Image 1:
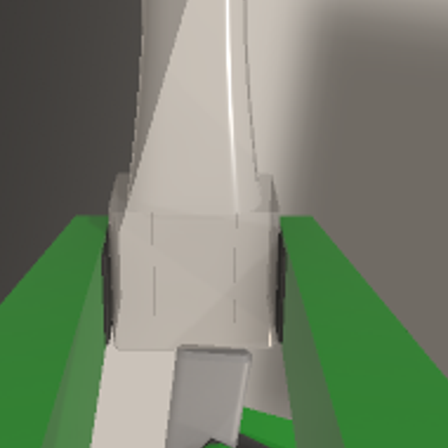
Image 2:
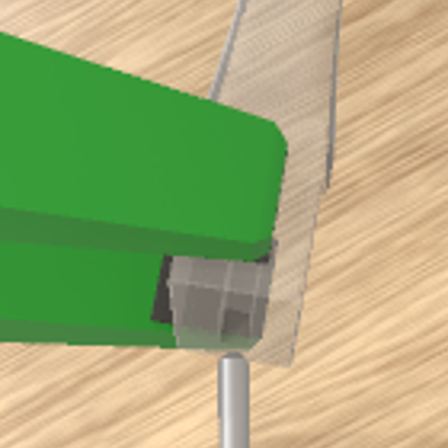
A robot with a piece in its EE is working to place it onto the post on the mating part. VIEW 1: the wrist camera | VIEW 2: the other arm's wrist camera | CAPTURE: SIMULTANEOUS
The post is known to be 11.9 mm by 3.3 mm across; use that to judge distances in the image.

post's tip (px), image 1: [215, 349]
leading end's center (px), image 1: [194, 323]
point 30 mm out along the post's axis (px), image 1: [239, 186]
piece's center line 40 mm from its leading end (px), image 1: [194, 66]
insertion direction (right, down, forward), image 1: [-0.13, 0.86, 0.50]
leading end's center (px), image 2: [234, 328]
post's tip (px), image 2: [233, 362]
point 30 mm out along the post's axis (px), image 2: [231, 109]
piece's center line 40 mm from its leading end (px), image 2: [287, 30]
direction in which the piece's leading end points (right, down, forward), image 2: [-0.15, 0.96, -0.24]
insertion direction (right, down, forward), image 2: [0.01, 0.99, -0.14]
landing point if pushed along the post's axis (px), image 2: [234, 369]
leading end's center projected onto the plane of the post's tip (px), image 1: [191, 347]
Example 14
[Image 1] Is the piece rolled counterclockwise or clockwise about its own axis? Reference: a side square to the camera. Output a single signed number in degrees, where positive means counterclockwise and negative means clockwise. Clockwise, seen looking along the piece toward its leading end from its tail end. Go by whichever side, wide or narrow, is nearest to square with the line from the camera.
0
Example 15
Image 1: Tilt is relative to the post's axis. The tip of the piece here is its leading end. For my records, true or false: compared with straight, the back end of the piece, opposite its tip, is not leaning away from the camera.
False
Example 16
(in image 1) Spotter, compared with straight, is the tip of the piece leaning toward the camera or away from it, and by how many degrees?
Toward the camera, 9°
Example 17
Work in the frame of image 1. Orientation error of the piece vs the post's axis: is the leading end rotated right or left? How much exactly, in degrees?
right, 7 degrees
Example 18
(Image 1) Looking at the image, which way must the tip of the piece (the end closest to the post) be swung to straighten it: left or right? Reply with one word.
left
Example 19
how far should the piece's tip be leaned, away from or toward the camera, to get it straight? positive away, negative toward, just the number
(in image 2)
+6°
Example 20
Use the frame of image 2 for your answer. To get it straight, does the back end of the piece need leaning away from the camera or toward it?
Toward the camera
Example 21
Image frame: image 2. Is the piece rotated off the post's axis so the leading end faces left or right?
left
